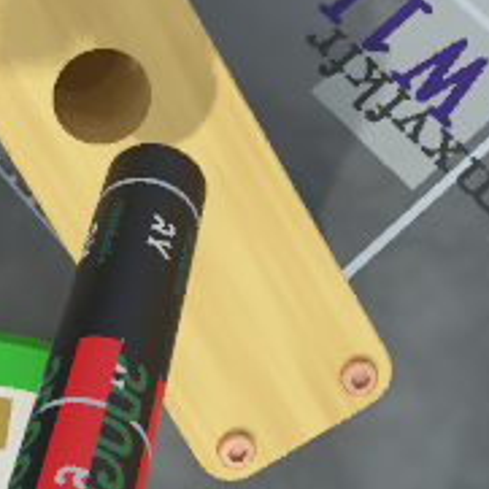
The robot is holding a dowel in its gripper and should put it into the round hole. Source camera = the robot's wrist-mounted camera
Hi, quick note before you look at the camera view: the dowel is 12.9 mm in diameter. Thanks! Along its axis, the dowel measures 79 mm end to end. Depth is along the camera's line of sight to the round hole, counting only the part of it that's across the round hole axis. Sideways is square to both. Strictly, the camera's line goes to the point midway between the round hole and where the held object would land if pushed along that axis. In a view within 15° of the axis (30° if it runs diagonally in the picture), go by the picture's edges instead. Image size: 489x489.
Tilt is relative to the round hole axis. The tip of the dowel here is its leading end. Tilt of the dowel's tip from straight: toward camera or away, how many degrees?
Toward, 6°
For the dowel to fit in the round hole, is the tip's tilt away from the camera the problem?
No
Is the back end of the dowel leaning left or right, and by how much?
Left, 25°
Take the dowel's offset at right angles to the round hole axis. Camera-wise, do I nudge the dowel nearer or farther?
nearer
